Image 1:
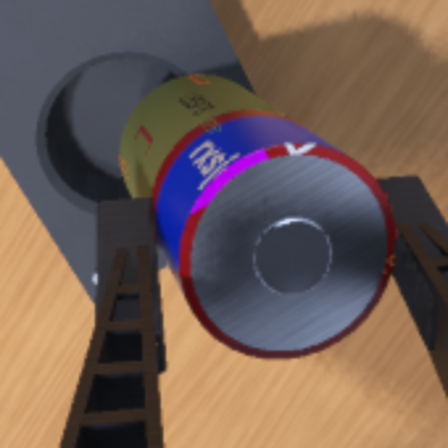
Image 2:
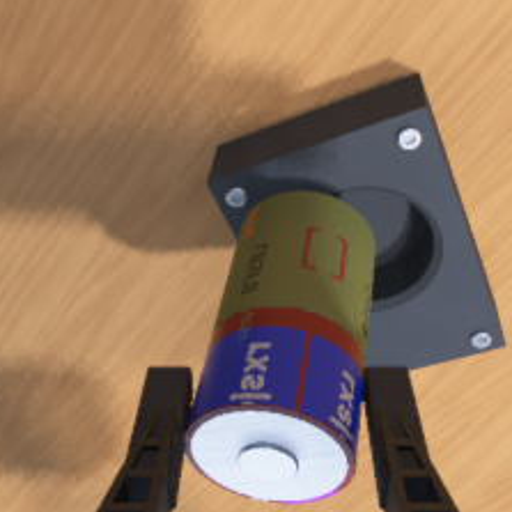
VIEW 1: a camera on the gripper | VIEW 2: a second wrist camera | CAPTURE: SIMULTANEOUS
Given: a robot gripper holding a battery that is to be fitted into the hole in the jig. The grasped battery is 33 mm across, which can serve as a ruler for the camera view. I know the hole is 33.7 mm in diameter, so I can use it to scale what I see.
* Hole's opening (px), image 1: [125, 137]
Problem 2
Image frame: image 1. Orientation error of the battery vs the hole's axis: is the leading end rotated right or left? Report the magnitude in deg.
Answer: 6° left
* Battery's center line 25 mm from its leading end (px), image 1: [227, 184]
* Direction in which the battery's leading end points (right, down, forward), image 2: [0.15, -0.70, 0.70]
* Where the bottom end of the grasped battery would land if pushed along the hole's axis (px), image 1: [195, 146]
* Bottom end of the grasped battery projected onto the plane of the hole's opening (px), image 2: [307, 238]
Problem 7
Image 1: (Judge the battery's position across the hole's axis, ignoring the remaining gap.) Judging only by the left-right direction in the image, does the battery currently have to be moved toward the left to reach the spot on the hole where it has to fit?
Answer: Yes
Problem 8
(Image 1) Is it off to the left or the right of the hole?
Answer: right
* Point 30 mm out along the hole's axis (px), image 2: [368, 331]
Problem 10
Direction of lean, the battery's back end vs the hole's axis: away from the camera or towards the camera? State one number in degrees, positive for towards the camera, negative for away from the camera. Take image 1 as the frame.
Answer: +7
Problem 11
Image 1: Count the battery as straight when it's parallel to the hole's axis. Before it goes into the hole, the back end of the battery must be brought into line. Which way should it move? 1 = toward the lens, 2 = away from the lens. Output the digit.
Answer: 2
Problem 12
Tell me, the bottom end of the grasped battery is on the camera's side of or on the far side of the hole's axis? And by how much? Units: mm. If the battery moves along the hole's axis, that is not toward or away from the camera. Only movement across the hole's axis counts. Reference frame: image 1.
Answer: 6.7 mm to the far side
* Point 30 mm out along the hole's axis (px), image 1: [139, 199]
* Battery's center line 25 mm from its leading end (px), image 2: [293, 319]
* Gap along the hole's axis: 2.5 mm
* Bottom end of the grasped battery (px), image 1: [196, 151]
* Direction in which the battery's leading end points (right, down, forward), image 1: [-0.18, -0.17, 0.97]
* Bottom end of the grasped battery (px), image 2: [307, 244]
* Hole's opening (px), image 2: [366, 253]
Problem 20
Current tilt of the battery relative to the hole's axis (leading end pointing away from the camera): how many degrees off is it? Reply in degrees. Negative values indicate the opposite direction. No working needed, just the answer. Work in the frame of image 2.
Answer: -8
